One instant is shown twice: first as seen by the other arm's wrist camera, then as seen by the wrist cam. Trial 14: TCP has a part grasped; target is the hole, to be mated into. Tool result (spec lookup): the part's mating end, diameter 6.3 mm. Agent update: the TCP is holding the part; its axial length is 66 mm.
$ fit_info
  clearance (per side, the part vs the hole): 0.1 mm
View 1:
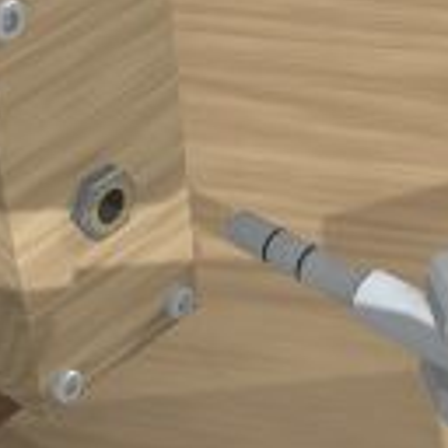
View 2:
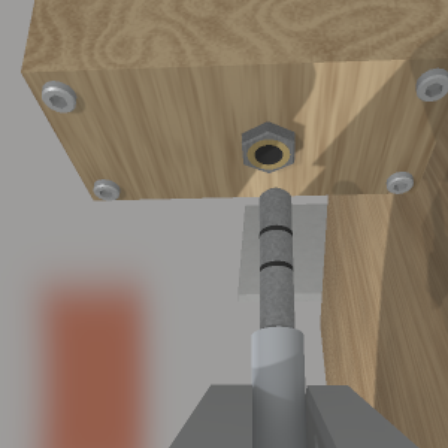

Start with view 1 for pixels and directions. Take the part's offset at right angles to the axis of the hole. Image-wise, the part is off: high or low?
High
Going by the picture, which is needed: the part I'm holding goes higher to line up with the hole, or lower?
lower
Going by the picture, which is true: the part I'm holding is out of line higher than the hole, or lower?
higher
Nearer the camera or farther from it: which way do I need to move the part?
Nearer the camera.
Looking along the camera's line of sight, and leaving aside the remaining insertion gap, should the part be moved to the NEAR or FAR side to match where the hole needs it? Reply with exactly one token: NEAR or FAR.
NEAR
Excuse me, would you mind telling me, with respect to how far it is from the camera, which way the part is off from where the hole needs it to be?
Too far from the camera
